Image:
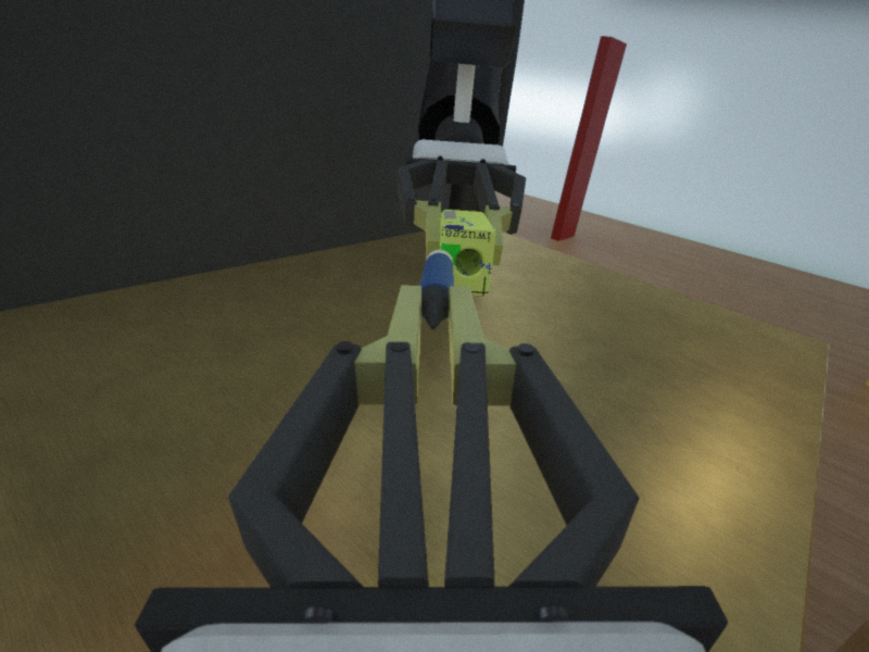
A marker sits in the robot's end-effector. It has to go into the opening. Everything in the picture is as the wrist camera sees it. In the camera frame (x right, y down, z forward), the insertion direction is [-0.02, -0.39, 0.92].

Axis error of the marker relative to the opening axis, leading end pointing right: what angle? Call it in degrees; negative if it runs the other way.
0.8
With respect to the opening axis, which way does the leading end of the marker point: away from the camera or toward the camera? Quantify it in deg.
away, 5.0°
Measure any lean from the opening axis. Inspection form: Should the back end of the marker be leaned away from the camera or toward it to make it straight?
The back end should be leaned 5.0° away from the camera.
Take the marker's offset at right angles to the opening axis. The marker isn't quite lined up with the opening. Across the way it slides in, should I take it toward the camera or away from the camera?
away
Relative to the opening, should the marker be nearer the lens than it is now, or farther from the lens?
Farther
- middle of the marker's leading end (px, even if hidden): (439,263)
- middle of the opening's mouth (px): (469,262)
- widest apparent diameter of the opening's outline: 28 px
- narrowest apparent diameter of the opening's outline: 27 px
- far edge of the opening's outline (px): (470,276)
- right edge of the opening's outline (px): (482,260)
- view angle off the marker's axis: 10.5°
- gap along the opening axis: 1.0 mm
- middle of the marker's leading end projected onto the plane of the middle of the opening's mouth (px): (439,262)
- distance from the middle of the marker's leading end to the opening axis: 17.1 mm
